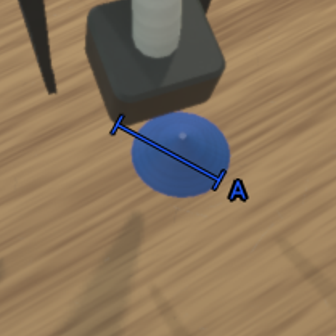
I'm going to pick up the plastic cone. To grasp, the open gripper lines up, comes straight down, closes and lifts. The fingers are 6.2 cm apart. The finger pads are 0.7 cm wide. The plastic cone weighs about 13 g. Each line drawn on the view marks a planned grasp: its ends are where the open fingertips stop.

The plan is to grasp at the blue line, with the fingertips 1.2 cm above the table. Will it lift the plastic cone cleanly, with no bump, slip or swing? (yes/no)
no
